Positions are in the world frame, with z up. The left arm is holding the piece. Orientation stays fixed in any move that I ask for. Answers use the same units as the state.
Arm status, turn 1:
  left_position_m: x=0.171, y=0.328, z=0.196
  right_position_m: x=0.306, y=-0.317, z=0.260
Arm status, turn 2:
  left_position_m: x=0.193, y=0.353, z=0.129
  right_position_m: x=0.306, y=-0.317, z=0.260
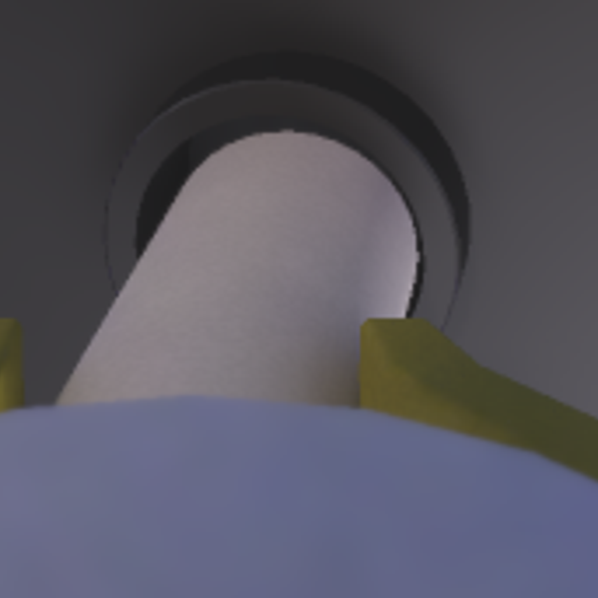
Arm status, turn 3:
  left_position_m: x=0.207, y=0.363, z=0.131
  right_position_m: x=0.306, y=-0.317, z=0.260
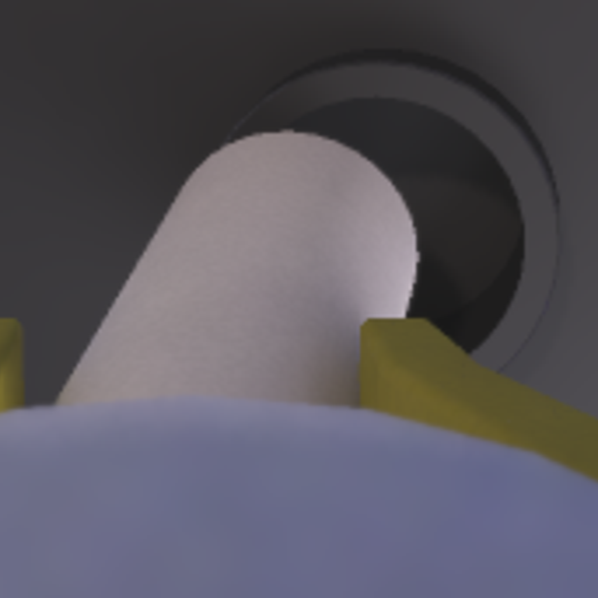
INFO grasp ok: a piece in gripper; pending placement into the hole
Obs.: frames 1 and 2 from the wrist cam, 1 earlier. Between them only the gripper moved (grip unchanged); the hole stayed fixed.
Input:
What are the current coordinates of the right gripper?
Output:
x=0.306, y=-0.317, z=0.260
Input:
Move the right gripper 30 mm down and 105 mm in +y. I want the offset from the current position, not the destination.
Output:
x=0.000, y=0.105, z=-0.030
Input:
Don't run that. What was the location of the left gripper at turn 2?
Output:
x=0.193, y=0.353, z=0.129
